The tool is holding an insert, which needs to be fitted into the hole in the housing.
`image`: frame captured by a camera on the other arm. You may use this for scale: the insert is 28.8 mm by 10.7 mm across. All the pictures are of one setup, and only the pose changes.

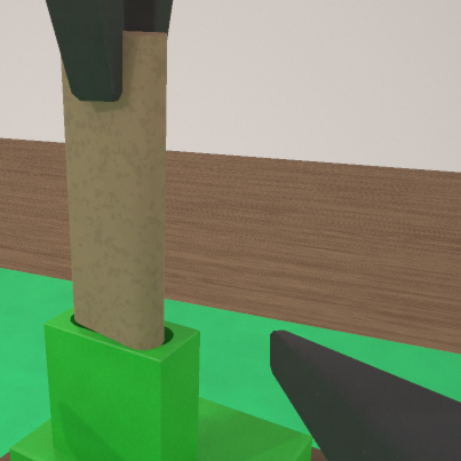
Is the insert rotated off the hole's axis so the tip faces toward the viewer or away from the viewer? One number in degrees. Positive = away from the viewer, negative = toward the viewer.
2
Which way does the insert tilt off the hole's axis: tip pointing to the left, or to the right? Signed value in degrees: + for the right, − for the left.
0
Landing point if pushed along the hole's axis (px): [117, 329]

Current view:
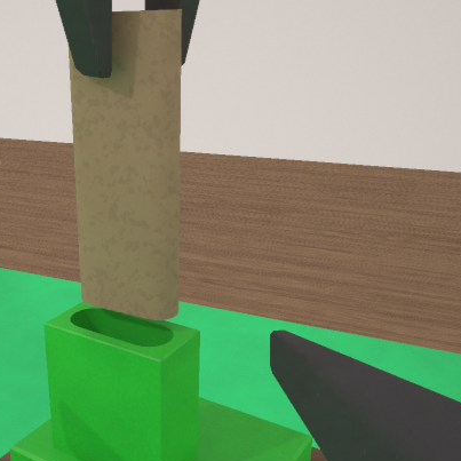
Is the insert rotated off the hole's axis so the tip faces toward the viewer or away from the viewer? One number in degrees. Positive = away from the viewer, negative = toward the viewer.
0
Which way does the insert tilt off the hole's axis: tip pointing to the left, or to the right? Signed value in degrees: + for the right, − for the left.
0
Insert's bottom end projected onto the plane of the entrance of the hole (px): [129, 319]

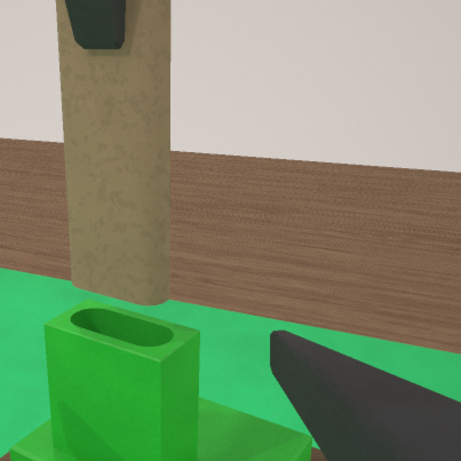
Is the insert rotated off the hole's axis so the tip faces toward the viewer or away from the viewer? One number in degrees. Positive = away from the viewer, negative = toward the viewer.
0
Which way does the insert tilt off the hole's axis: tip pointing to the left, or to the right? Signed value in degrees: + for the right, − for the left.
0
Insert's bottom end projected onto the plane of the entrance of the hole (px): [120, 326]

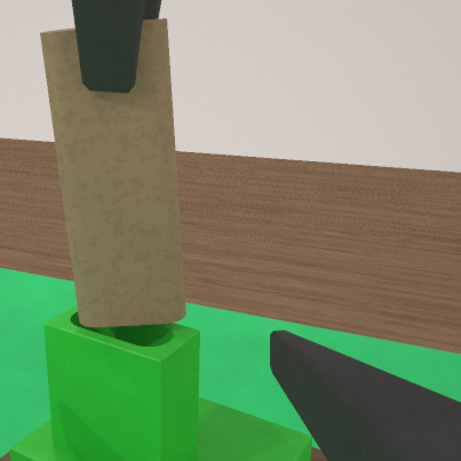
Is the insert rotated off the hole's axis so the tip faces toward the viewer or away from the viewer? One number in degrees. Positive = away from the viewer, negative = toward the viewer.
1
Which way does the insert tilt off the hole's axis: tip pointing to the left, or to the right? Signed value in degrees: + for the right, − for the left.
4
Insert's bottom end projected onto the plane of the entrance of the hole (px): [132, 323]

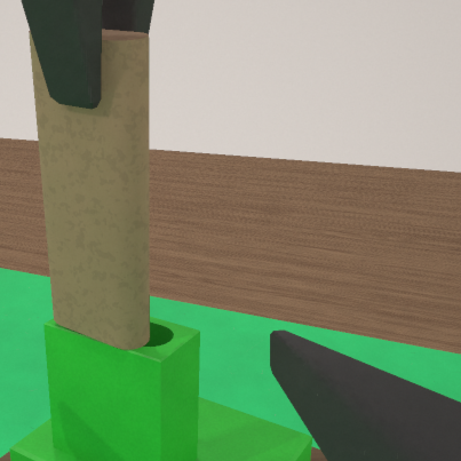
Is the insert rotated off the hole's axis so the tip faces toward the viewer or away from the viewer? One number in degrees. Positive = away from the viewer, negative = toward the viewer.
7
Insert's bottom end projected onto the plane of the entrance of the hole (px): [100, 331]
